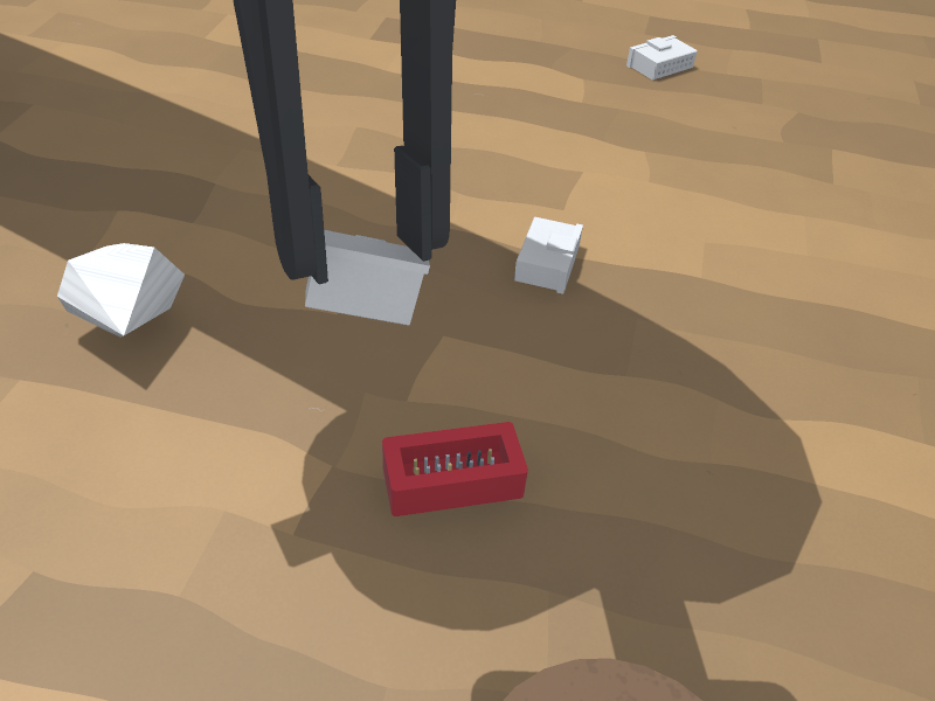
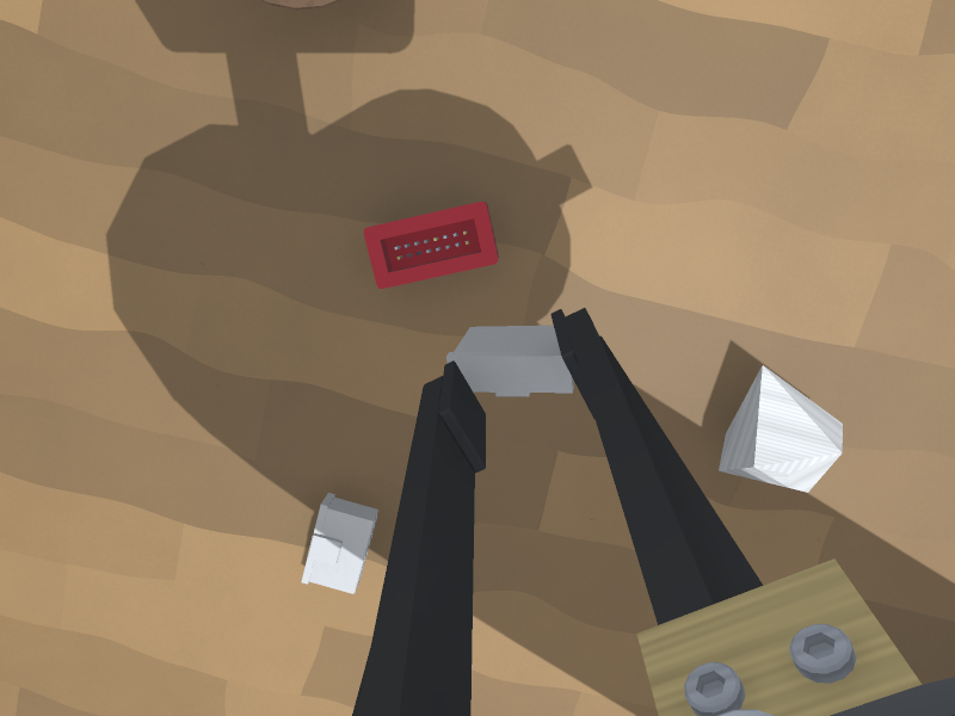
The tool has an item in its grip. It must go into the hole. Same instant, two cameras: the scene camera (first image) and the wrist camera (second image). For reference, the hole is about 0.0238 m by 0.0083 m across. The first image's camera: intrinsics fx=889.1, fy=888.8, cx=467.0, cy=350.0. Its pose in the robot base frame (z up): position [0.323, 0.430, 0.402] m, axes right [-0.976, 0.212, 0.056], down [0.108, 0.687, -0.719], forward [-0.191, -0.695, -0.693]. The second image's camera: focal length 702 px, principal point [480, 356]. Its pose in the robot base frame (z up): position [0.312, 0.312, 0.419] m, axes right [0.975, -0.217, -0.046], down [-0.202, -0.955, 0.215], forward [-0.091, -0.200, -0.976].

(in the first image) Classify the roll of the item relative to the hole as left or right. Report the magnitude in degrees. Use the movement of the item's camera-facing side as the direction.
left, 7 degrees
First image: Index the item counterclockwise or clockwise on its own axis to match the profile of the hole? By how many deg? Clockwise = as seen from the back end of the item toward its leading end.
counterclockwise, 7 degrees
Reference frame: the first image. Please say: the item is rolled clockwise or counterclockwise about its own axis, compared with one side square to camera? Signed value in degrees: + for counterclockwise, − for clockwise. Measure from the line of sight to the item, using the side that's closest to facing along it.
8
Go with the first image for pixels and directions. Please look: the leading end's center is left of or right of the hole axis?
left
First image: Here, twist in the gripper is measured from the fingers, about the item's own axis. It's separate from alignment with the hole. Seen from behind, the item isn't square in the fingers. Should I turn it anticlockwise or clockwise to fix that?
anticlockwise
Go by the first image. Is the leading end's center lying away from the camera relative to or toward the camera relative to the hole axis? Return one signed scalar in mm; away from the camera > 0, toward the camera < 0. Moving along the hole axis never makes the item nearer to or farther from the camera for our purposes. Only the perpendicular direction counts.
19.5
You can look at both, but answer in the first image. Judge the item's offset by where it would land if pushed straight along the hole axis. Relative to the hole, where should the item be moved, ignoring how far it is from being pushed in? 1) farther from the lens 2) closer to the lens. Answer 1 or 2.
2
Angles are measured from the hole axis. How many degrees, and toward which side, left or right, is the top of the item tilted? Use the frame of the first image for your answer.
13 degrees, right
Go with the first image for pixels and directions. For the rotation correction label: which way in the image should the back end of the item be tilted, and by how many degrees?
Left, 13°
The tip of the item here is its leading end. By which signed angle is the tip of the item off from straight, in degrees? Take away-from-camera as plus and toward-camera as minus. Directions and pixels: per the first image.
-14°
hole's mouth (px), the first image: [454, 455]
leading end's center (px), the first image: [357, 308]
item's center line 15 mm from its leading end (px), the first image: [372, 247]
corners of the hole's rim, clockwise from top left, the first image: [399, 447], [501, 434], [509, 462], [405, 476]
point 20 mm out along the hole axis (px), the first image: [458, 394]
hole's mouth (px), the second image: [430, 245]
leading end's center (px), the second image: [524, 341]
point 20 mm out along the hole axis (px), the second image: [420, 251]
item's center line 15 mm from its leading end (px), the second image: [508, 374]
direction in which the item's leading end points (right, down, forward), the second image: [0.26, -0.45, 0.86]
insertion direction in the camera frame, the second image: [0.05, -0.22, 0.98]
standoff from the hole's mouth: 26.5 mm
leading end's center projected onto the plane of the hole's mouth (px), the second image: [522, 320]
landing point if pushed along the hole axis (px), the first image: [360, 391]
